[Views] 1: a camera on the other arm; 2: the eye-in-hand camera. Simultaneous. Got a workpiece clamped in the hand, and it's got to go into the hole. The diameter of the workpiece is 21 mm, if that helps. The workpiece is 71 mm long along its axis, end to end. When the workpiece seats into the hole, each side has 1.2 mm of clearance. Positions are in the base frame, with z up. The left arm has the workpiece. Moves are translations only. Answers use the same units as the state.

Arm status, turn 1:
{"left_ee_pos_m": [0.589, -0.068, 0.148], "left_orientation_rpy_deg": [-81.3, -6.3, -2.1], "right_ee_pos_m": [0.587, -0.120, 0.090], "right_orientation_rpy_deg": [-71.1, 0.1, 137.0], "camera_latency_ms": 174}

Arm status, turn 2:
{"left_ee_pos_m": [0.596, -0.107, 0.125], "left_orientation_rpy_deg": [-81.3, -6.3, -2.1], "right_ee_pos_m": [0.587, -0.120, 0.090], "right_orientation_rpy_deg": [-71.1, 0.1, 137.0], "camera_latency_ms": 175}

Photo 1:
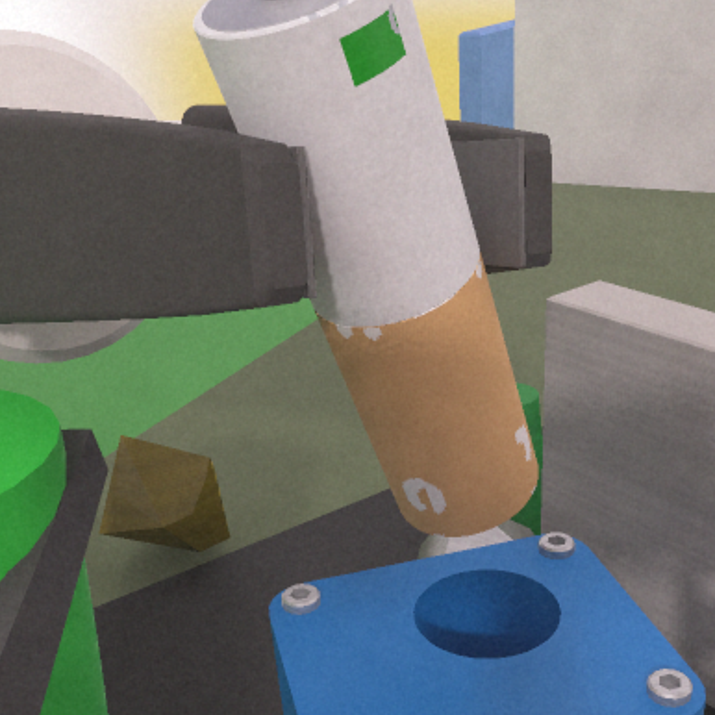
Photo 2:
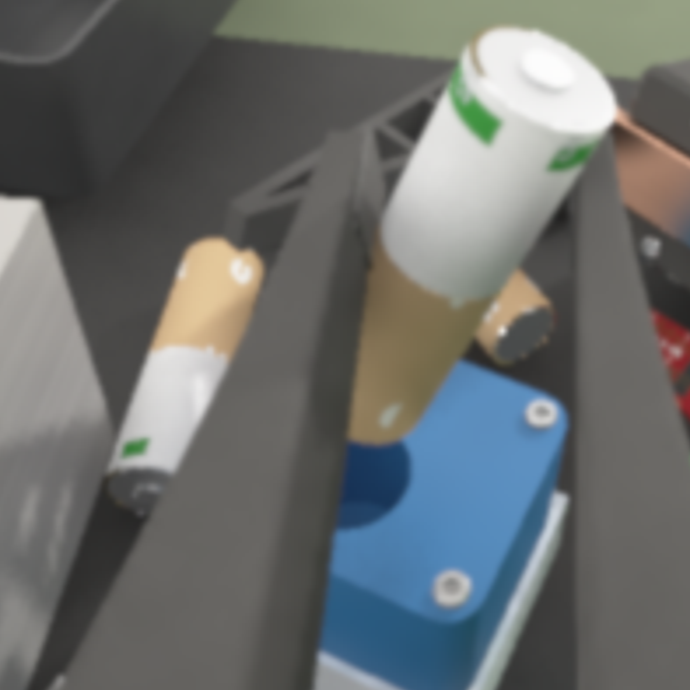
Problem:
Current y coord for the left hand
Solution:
-0.107

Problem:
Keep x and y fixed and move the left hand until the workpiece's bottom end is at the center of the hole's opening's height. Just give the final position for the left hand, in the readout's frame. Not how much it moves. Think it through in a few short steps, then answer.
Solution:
Now at [0.596, -0.107, 0.125]
Move by [0.000, 0.000, -0.025]
x: 0.596 + 0.000 = 0.596
y: -0.107 + 0.000 = -0.107
z: 0.125 - 0.025 = 0.100
=> [0.596, -0.107, 0.100]

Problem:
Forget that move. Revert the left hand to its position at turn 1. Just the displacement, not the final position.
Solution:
[-0.007, 0.039, 0.023]

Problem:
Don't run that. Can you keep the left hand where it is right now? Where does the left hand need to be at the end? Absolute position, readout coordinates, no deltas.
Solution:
[0.596, -0.107, 0.125]
